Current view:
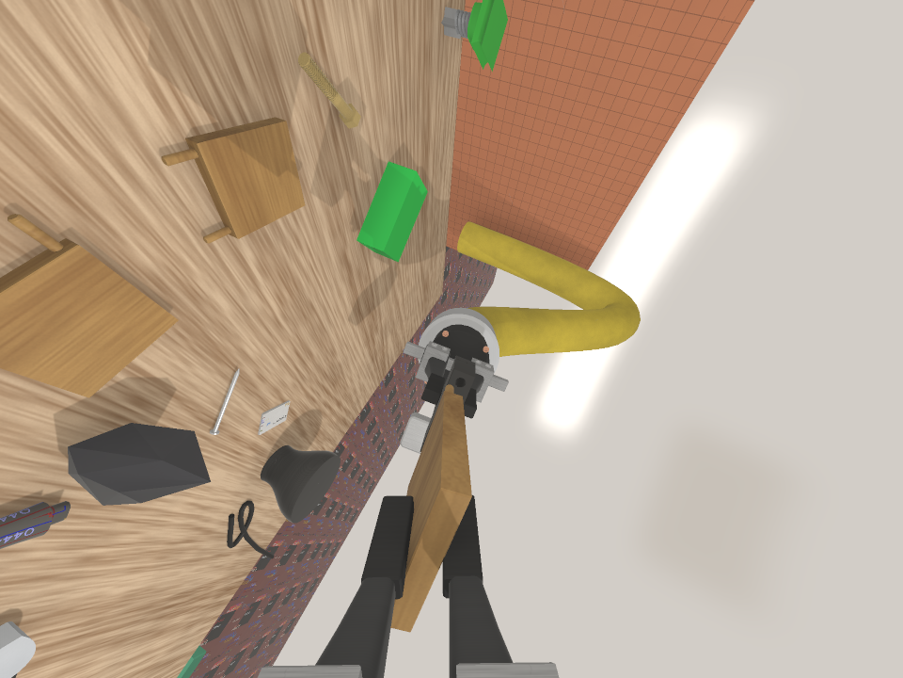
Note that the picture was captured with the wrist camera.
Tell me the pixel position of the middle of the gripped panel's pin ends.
(435, 424)
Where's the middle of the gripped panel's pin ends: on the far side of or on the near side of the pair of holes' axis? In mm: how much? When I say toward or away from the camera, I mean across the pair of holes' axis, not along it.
1.1 mm to the near side
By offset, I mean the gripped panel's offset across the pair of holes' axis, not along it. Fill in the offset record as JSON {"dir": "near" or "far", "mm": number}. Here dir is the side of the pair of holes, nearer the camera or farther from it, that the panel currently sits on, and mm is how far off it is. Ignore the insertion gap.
{"dir": "near", "mm": 1.1}
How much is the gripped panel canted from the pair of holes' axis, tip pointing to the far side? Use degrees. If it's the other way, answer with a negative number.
-1.4
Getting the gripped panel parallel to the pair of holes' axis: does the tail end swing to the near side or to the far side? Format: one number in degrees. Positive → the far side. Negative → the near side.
-1.4
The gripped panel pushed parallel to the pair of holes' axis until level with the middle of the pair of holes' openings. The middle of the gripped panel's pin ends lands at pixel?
(438, 412)
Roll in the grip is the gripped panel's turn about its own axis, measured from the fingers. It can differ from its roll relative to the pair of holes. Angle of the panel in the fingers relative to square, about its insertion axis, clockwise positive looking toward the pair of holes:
+20.3°
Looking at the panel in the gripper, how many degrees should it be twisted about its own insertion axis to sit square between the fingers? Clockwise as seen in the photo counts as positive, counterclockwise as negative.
-20.3°
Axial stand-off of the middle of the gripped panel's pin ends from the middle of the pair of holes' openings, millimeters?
12.6 mm
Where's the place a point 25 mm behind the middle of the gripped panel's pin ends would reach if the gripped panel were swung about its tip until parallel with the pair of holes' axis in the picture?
(428, 454)
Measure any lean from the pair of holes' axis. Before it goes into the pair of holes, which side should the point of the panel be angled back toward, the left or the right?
It should be angled back toward the right.
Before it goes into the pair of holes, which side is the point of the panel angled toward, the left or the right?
It's angled toward the left.
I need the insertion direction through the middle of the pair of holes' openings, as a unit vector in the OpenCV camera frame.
[0.08, -0.24, 0.97]
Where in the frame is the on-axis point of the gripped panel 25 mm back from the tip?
(433, 456)
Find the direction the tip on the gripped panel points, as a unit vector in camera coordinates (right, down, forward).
[0.00, -0.28, 0.96]
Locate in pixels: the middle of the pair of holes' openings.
(446, 415)
